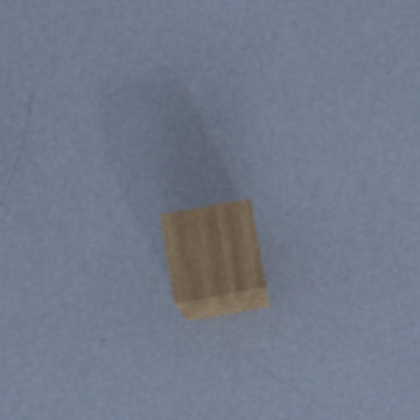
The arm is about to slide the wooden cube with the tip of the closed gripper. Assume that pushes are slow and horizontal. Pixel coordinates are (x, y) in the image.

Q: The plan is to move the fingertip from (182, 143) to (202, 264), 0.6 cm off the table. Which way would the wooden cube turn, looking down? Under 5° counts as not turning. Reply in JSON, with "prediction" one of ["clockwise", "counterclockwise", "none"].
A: {"prediction": "counterclockwise"}

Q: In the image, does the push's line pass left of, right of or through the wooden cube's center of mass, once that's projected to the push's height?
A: Left of it

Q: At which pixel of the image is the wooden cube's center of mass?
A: (217, 263)

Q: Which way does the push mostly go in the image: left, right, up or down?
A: down
